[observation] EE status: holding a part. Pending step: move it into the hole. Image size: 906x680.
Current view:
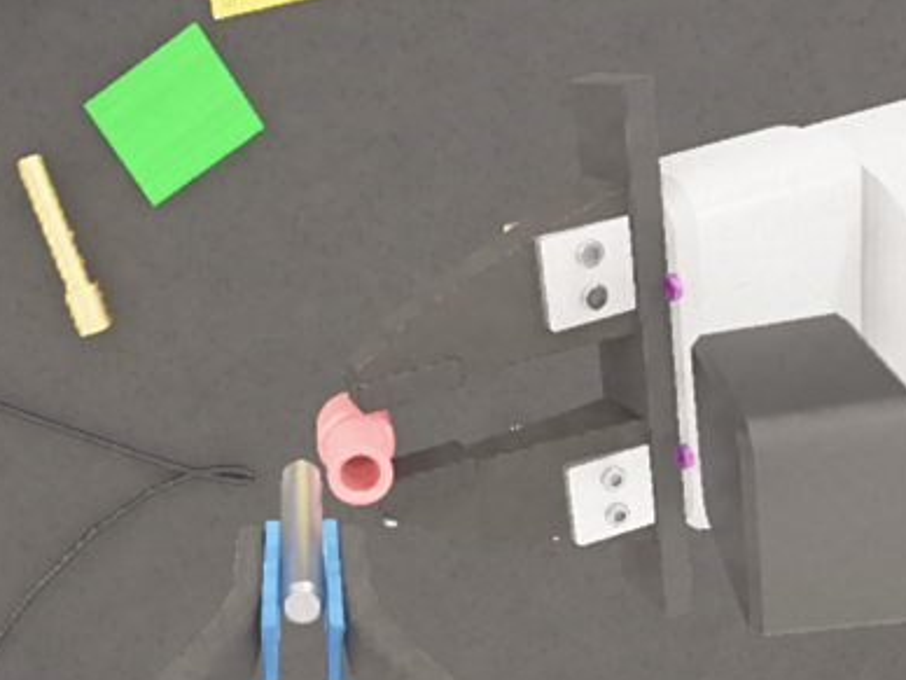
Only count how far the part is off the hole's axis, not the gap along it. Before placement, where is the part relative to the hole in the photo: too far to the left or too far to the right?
It's too far to the left.
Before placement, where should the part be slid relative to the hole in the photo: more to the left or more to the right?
It should be slid more to the right.
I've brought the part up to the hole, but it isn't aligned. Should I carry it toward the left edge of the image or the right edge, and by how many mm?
The right edge, 10.5 mm
